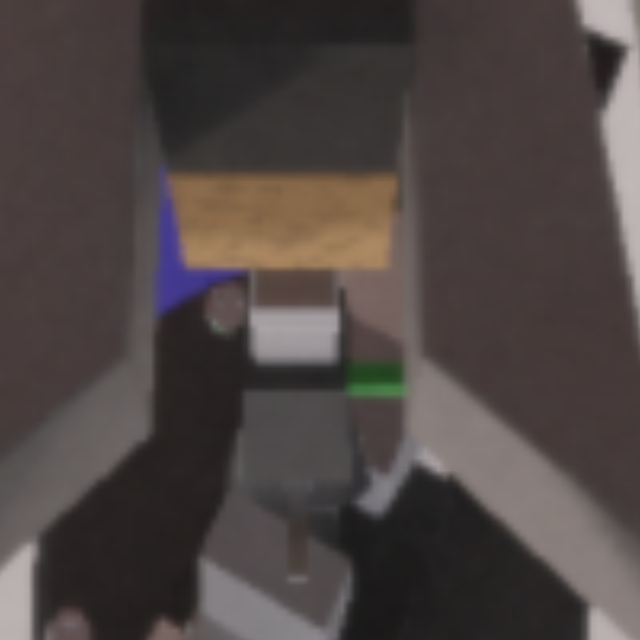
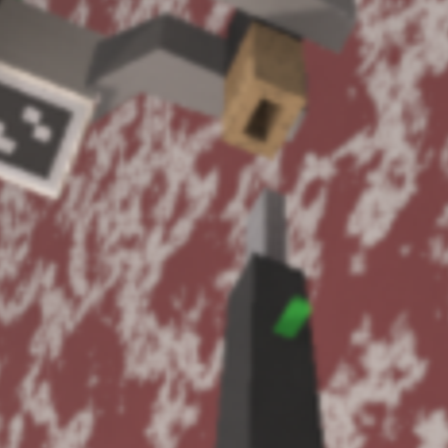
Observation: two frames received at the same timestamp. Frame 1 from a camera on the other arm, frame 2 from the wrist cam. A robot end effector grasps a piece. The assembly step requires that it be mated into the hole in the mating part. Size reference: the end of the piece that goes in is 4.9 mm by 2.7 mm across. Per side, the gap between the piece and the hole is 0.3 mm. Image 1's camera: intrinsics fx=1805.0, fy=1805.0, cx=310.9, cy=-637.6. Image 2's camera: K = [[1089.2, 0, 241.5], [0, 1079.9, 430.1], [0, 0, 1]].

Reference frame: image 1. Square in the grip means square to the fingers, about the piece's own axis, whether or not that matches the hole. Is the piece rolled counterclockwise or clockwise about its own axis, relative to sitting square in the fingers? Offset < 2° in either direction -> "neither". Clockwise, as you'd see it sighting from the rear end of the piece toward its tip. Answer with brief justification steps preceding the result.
Across its tip, its midline runs from (250, 284) to (338, 284)
Square in the fingers, that would run from (255, 262) to (334, 306)
So it's rolled about 27° clockwise
Final answer: Clockwise

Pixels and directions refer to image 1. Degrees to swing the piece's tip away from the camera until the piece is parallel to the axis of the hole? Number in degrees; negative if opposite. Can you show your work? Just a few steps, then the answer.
Tip at (294, 284)
50 mm back along its center line: (297, 446)
If it were straight, that would be at (299, 446)
The difference has a component of 0.1 px away from the camera
At about 14.99 px/mm, that's 0.1 / 14.99 = 0.0 mm
Its rear end leans asin(0.0 / 50) = 0° that way
Final answer: 0

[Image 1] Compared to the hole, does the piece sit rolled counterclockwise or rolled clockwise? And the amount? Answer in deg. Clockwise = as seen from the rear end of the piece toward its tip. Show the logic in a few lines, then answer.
Across its tip, its midline runs from (250, 284) to (338, 284)
Matched to the hole, that would run from (250, 284) to (338, 284)
So it's rolled about 0°
Final answer: 0°

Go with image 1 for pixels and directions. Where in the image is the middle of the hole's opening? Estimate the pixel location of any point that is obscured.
(286, 187)

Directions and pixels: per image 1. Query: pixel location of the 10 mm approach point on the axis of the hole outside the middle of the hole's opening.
(288, 243)

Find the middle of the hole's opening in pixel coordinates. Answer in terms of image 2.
(263, 120)

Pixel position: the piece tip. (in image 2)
(265, 207)

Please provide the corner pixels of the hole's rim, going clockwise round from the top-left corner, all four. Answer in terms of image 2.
(260, 96), (285, 106), (266, 143), (241, 133)

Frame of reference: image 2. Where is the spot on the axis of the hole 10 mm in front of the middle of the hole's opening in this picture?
(264, 165)

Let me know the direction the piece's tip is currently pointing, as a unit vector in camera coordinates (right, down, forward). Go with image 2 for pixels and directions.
[0.01, -0.73, 0.69]

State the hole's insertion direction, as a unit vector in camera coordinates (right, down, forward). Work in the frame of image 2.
[0.01, -0.73, 0.69]

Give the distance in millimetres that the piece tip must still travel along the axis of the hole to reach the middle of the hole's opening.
18.6 mm

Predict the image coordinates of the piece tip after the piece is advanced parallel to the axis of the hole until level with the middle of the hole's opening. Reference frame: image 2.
(264, 118)

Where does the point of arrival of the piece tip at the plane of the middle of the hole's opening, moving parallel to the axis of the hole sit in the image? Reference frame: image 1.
(291, 187)
